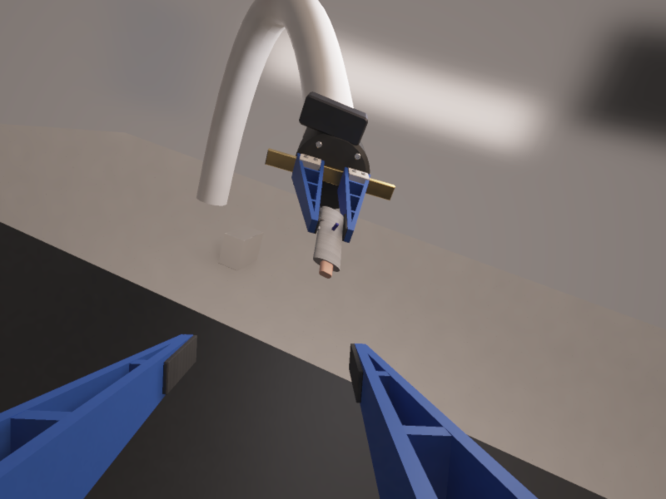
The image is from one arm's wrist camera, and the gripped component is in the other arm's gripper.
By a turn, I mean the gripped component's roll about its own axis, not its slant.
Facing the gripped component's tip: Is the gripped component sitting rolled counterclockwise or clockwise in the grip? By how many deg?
clockwise, 15.7°

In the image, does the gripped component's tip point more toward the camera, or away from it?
toward

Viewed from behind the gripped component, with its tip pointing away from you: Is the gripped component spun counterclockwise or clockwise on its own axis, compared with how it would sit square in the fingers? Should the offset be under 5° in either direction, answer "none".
counterclockwise

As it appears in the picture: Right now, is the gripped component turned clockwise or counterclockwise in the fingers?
clockwise
